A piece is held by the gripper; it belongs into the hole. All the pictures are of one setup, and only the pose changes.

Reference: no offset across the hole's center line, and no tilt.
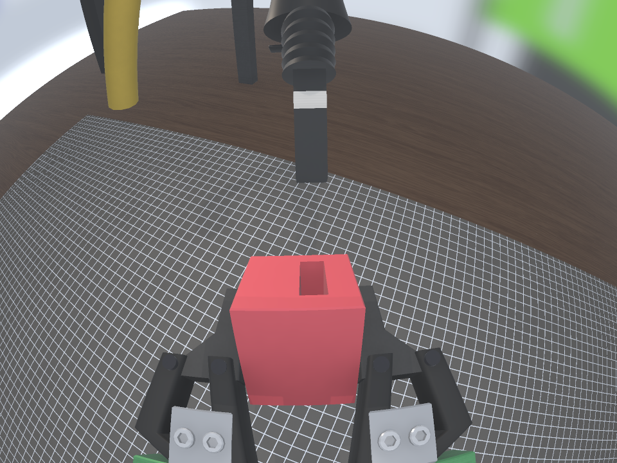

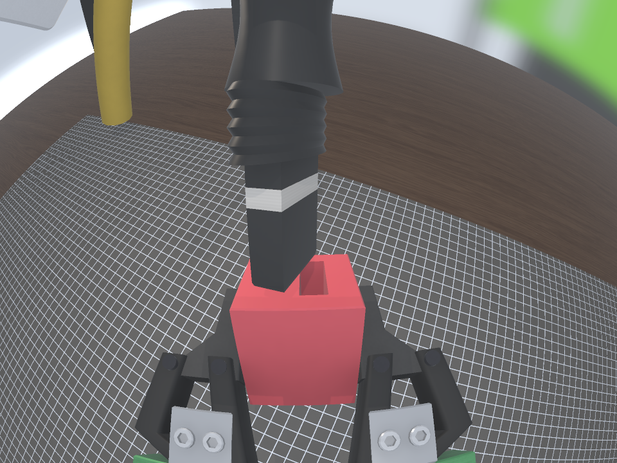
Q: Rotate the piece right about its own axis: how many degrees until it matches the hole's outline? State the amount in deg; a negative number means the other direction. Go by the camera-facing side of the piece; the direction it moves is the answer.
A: +21

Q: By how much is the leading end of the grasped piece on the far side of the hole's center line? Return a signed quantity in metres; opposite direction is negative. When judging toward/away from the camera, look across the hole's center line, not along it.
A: -0.0149

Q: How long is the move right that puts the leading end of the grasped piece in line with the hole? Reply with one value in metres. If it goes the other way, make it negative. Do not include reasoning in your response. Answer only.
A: +0.0064

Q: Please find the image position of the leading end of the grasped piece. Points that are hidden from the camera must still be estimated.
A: (287, 268)

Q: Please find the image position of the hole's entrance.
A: (312, 276)

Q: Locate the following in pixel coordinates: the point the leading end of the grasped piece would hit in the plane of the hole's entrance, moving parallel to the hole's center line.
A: (289, 306)

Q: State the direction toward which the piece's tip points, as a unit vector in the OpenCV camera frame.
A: [-0.01, 0.94, 0.35]

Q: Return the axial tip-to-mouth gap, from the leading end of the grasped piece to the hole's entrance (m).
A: 0.0103 m

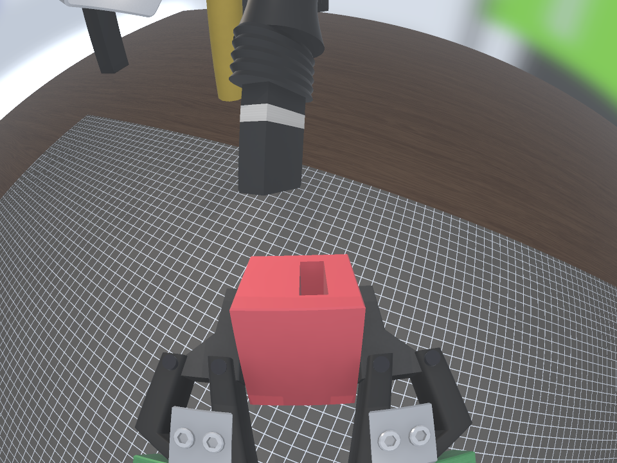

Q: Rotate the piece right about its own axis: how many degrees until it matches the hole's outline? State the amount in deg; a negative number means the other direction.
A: +24

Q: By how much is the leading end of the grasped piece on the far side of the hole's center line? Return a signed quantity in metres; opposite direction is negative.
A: -0.0004

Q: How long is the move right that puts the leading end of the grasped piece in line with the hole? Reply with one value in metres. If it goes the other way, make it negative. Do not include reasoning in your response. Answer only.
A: +0.0101

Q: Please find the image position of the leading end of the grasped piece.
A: (272, 190)

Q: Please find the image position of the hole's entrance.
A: (312, 276)

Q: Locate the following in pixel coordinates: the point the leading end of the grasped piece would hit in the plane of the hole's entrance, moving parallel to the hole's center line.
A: (277, 278)

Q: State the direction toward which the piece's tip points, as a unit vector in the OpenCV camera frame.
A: [-0.05, 0.96, 0.26]

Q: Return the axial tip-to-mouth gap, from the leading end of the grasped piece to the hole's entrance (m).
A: 0.0257 m

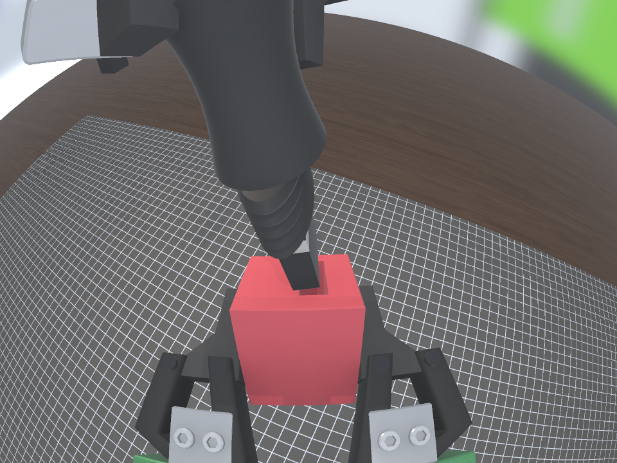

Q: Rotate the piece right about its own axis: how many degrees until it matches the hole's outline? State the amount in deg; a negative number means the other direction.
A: +2

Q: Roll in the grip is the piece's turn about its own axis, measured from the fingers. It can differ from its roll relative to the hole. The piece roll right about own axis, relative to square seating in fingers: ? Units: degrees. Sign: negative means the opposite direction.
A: +33

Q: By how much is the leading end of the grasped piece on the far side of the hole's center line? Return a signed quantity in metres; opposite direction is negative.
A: +0.0001

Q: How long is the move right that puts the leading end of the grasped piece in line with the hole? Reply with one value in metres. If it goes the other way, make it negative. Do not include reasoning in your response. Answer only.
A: +0.0018

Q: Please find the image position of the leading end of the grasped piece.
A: (306, 259)

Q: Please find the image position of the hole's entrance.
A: (312, 276)

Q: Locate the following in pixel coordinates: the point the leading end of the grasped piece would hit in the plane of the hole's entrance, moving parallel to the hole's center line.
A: (306, 276)

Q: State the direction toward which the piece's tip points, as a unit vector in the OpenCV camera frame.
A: [0.18, 0.64, 0.75]

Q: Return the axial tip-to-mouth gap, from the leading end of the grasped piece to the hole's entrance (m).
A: 0.0053 m
